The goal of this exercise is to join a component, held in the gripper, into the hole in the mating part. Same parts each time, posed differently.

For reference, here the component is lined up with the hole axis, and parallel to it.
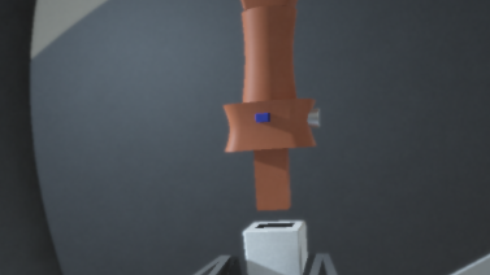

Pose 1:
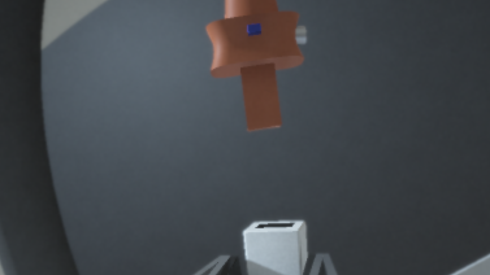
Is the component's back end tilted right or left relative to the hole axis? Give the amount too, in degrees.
Left, 6°
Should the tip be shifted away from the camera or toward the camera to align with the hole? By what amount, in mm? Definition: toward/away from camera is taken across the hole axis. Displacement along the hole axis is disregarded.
Away, 3.2 mm
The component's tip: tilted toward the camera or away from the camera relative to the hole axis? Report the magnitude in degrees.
Toward, 4°
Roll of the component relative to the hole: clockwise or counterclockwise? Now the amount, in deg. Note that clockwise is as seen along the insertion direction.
Counterclockwise, 16°
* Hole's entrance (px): (275, 225)

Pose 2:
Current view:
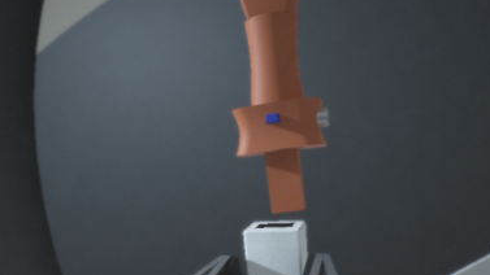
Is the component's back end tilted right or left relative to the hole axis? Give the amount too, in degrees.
Left, 4°
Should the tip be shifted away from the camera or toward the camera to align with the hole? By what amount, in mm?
Away, 0.8 mm
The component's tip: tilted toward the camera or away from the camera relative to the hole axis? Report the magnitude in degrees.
Toward, 6°
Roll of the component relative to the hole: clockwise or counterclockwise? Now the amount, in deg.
0°
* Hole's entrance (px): (275, 225)

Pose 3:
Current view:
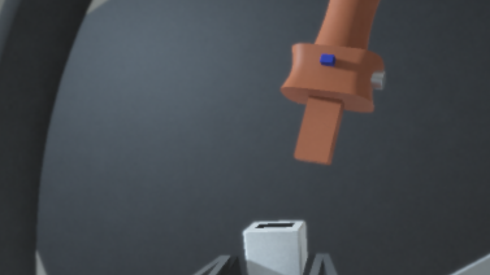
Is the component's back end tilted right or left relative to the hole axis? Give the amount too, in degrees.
Right, 15°
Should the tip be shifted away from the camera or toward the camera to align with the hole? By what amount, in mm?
Away, 6.7 mm
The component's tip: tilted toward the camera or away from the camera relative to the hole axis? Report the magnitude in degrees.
Toward, 12°
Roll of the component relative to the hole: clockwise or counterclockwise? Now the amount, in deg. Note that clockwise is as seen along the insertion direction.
Clockwise, 9°
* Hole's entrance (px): (275, 225)

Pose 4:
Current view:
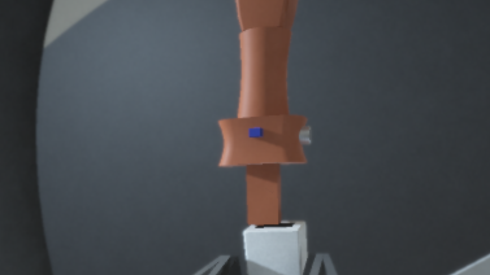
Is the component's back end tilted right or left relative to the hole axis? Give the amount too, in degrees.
Right, 2°
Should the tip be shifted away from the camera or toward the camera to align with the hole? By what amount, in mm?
Toward, 0.9 mm
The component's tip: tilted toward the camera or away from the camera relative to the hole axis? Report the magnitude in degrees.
Toward, 6°
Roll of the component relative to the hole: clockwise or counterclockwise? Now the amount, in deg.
0°
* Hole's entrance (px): (275, 225)

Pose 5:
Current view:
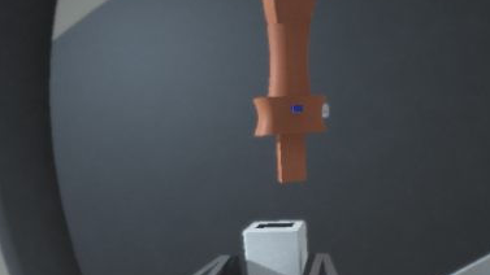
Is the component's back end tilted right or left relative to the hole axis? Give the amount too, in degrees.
0°
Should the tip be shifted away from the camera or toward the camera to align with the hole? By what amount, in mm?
Toward, 26.1 mm
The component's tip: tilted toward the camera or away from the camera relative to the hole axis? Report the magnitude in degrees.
Away, 1°
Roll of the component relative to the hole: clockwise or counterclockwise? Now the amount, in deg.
Counterclockwise, 27°
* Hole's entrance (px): (275, 225)

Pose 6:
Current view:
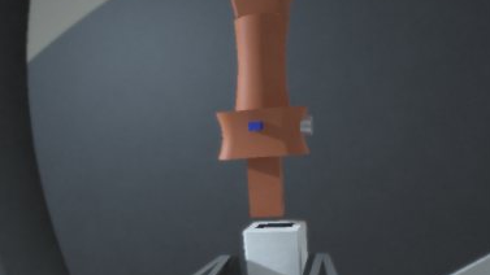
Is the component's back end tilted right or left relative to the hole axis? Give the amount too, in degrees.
0°
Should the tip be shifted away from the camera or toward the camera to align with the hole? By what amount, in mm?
Toward, 0.4 mm
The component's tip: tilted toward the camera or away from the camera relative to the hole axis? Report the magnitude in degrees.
0°
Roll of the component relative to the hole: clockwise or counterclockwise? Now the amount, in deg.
0°
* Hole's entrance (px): (275, 225)

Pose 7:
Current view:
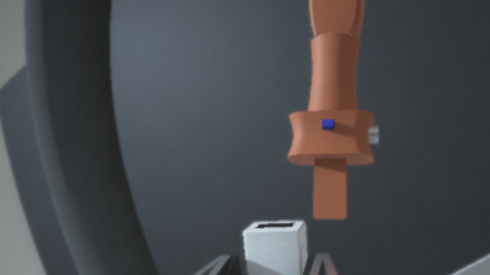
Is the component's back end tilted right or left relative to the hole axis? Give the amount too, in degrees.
Right, 4°
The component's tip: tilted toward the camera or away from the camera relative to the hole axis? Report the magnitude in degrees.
Toward, 17°
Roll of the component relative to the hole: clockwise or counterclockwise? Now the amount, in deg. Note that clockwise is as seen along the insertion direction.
Clockwise, 2°
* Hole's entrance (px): (275, 225)
